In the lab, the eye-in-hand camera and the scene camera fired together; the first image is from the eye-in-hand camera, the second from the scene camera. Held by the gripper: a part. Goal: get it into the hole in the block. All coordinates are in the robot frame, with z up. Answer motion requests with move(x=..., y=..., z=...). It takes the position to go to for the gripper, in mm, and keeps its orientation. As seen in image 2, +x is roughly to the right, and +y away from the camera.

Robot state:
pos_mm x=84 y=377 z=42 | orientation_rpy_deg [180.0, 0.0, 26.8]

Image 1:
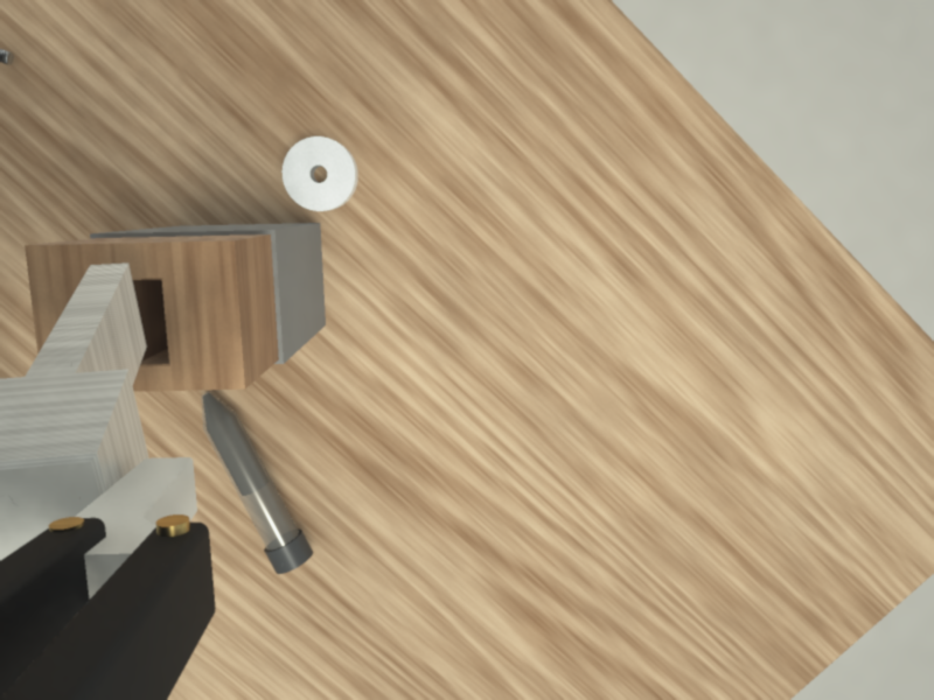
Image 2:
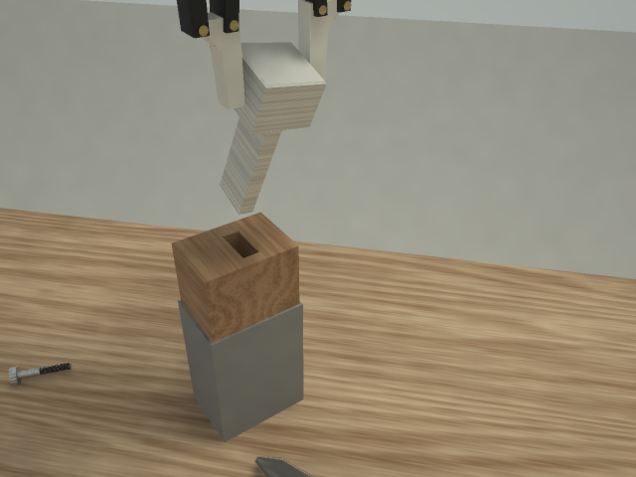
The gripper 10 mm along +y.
move(x=84, y=387, z=42)
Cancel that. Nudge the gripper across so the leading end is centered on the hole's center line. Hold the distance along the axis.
move(x=85, y=368, z=42)
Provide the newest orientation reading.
[180.0, 0.0, 26.8]
